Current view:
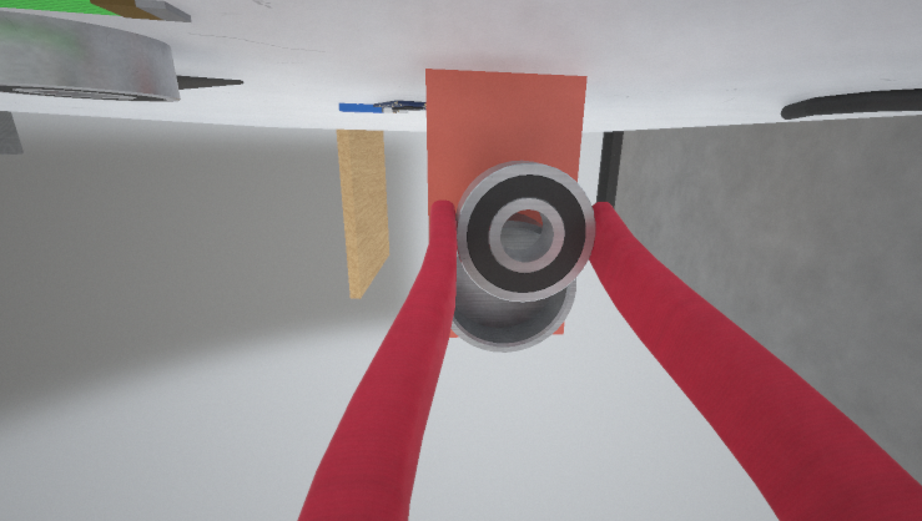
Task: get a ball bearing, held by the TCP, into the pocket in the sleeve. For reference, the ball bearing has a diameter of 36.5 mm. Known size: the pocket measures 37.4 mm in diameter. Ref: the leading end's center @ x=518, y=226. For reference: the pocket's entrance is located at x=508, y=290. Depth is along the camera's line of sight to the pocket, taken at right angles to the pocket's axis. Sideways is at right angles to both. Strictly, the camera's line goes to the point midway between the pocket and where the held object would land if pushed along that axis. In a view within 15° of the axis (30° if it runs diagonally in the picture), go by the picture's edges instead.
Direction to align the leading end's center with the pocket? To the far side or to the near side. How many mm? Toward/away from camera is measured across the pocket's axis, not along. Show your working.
Leading end at x=518, y=226, pocket at x=508, y=290
Gap along the axis ≈ 2.4 mm
Pushed straight in, it lands at x=517, y=224
Its miss has a component of 51.8 px to the near side
Scale that way ≈ 3.17 px/mm
Offset = 51.8 / 3.17 = 16.3 mm
Answer: Far side, 16.3 mm
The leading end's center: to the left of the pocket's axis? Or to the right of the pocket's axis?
Right
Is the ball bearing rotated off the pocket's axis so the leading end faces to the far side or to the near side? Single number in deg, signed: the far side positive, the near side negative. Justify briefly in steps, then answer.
Leading end at x=518, y=226
10 mm back along its center line: x=525, y=234
If it were straight, that would be at x=525, y=234
The difference has a component of 0.0 px to the far side
At about 3.67 px/mm, that's 0.0 / 3.67 = 0.0 mm
Its rear end leans asin(0.0 / 10) = 0° that way
Answer: 0
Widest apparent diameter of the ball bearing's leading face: 129 px
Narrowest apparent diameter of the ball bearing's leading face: 123 px
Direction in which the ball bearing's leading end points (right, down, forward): [-0.11, -0.30, 0.95]
